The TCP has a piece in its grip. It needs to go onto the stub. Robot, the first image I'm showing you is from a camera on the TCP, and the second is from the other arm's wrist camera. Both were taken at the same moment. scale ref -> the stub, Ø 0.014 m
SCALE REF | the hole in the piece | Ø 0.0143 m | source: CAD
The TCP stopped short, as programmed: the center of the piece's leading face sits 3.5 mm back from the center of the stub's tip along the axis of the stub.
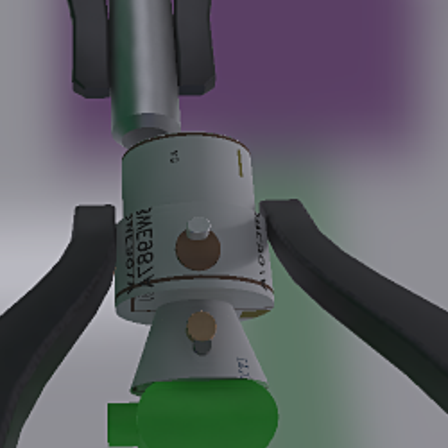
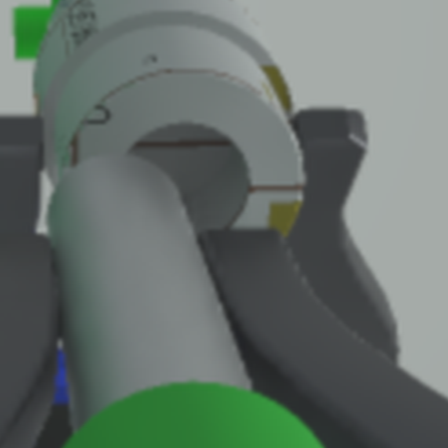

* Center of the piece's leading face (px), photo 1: (185, 158)
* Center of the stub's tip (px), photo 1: (146, 140)
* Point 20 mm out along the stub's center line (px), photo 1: (151, 232)
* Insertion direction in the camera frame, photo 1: [-0.03, -0.83, 0.55]
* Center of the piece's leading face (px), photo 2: (182, 185)
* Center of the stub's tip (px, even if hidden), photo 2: (113, 212)
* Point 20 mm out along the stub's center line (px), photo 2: (98, 156)
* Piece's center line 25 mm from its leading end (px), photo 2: (156, 98)
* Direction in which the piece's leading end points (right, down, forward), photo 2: [0.02, 0.32, -0.95]
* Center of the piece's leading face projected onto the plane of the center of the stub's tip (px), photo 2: (186, 196)
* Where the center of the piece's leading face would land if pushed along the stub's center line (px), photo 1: (184, 143)
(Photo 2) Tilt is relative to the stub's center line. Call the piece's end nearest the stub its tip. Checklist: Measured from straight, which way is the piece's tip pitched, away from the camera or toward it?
The tip is pitched 6° away from the camera.
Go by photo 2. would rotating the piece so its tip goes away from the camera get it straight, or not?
no
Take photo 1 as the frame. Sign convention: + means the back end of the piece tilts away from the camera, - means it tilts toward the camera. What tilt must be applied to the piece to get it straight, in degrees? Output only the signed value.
-6
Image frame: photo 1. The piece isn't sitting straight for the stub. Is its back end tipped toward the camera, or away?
Away
